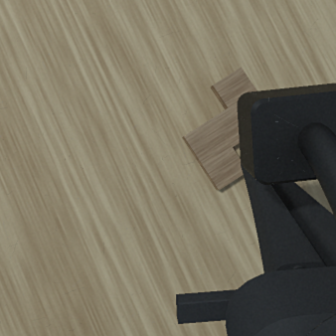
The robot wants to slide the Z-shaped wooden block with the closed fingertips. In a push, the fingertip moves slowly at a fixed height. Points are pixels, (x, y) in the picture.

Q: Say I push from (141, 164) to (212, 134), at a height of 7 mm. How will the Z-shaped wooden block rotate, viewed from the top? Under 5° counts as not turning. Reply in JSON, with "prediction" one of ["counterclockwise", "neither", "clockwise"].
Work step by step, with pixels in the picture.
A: In the picture, it goes mostly right.
The center of mass is at (228, 128).
The push's line passes through the center of mass.
Pushing right, through the center of mass, slides it with almost no turn.
Answer: {"prediction": "neither"}
